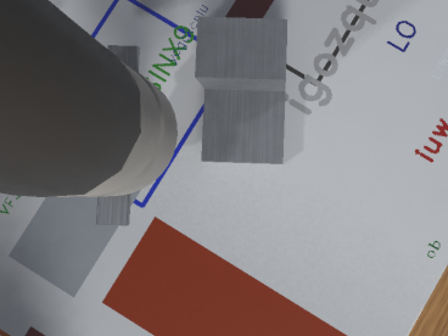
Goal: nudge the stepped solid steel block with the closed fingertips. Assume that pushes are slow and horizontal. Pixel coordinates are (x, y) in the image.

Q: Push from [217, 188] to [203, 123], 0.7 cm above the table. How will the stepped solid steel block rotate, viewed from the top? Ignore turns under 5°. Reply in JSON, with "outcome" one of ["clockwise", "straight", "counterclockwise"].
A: {"outcome": "clockwise"}
